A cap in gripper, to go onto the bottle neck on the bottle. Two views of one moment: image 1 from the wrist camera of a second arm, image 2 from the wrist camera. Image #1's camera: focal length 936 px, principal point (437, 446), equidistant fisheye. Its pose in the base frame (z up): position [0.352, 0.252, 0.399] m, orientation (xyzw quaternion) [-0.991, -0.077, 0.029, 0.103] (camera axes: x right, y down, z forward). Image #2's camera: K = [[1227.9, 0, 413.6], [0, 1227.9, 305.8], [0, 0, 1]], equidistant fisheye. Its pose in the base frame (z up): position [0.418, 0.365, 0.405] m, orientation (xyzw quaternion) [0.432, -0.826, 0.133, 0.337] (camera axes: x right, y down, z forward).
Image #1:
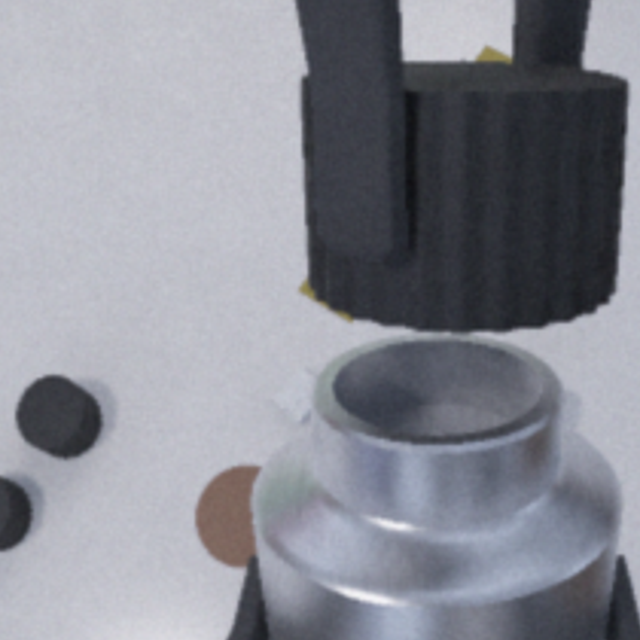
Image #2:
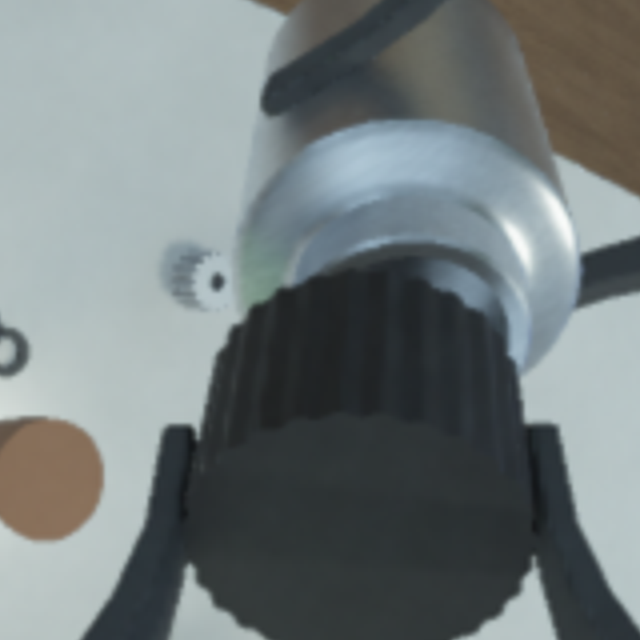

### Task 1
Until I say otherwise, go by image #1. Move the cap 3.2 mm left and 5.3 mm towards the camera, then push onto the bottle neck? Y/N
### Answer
No. Swing the cap's rear end 2.5° towards the camera, pivoting on its leading end. Then make that move, and slide it straight on.
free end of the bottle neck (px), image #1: (437, 382)
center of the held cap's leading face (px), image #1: (462, 278)
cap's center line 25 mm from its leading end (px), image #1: (464, 83)
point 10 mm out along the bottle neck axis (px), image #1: (437, 310)
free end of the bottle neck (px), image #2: (410, 342)
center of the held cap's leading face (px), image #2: (365, 399)
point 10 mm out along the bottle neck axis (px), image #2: (413, 387)
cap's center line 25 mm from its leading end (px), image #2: (358, 542)
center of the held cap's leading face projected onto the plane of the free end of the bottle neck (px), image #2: (364, 343)
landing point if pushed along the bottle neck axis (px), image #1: (461, 364)
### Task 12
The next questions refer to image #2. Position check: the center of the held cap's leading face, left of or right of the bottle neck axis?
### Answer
left
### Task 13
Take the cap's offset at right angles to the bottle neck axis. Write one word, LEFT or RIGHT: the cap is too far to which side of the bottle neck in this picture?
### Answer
LEFT
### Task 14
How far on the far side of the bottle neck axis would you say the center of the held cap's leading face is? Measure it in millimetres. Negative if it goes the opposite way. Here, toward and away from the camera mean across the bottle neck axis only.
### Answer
-0.2
